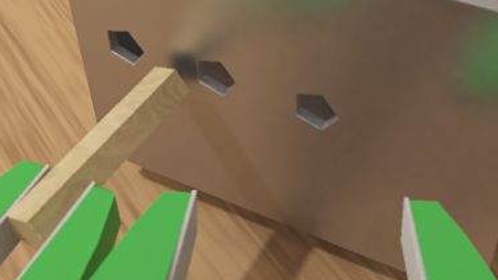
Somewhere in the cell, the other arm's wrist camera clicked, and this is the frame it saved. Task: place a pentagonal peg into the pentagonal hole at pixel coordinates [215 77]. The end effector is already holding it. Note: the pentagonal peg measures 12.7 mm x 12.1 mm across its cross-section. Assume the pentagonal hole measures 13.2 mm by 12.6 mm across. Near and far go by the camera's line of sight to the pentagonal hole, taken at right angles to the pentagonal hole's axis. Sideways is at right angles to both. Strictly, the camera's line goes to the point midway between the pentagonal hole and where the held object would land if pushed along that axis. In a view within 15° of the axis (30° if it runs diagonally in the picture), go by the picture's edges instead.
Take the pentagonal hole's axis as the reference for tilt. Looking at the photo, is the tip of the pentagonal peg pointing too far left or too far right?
It's pointing too far right.
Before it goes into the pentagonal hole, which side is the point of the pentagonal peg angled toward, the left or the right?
It's angled toward the right.
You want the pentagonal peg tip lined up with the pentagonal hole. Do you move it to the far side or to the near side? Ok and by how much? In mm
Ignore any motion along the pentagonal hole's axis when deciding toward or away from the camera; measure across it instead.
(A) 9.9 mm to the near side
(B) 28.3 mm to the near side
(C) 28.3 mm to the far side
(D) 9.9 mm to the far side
A
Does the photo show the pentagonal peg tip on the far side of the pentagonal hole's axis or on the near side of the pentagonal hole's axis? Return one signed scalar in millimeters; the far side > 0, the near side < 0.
9.9
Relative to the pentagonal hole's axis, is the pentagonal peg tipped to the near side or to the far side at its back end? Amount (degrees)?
3 degrees to the far side
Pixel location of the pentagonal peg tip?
(172, 81)
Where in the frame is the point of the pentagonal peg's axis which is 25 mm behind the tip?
(117, 138)
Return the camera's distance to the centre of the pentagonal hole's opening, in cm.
22.4 cm
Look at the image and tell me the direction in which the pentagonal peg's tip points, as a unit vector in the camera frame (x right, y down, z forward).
[0.49, -0.54, 0.69]
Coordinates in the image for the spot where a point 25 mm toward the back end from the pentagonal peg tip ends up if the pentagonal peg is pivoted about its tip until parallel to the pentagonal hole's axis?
(122, 140)
